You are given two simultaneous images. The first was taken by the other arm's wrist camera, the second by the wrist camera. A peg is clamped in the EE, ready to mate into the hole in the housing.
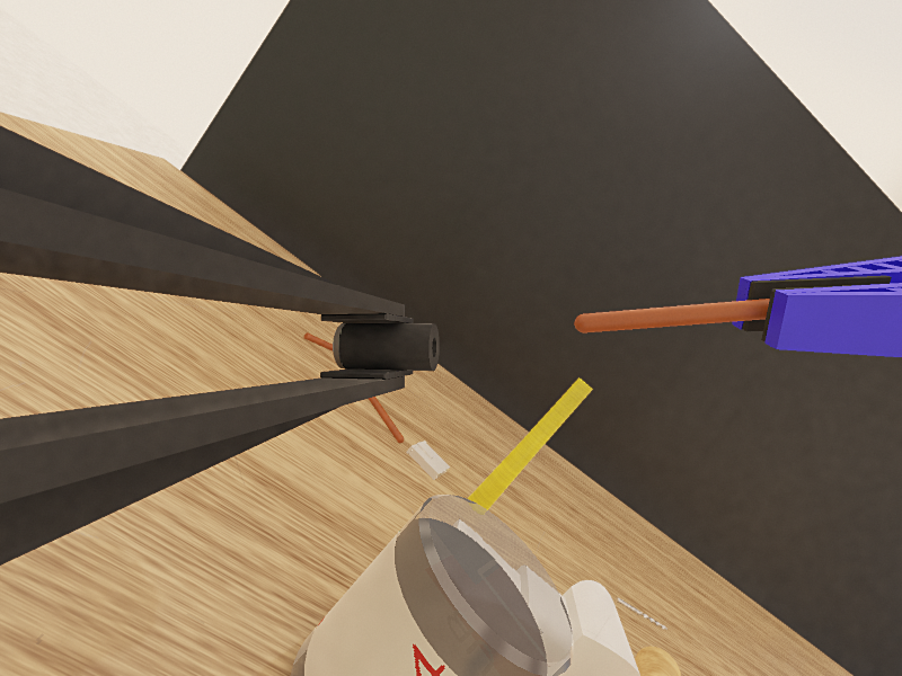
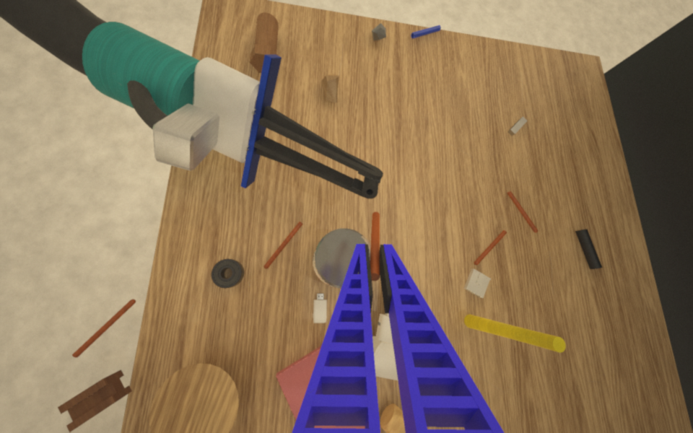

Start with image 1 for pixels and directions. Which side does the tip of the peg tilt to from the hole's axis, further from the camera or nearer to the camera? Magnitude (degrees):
0°
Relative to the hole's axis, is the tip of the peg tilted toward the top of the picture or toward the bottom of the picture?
Down
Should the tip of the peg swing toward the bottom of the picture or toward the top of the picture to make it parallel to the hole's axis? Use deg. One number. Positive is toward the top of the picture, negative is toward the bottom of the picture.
5
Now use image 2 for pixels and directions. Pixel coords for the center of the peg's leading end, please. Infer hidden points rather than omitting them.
(376, 213)
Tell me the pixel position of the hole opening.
(369, 192)
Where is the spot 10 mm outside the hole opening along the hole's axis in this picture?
(369, 198)
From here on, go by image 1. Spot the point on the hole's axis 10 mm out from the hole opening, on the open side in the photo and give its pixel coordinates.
(468, 347)
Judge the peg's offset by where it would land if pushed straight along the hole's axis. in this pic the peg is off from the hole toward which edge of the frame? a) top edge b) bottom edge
a
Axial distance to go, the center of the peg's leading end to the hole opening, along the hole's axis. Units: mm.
39.6 mm
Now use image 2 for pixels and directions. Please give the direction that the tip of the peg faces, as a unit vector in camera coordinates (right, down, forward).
[0.11, -0.50, 0.86]
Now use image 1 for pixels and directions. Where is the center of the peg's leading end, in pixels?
(574, 324)
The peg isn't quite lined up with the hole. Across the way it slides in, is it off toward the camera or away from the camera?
away
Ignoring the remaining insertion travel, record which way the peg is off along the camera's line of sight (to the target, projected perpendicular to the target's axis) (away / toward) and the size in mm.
Away, 4.7 mm
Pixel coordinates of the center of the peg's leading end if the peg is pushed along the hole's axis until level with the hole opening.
(438, 323)
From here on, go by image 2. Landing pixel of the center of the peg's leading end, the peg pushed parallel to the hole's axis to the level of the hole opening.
(378, 187)
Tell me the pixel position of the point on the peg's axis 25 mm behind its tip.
(375, 232)
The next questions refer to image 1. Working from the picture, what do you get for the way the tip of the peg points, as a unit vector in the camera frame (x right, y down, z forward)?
[-0.98, 0.08, 0.19]
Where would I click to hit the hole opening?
(434, 347)
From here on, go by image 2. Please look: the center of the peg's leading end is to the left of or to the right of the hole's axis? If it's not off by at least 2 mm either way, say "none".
Right
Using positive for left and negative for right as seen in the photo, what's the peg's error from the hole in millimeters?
-6.7 mm
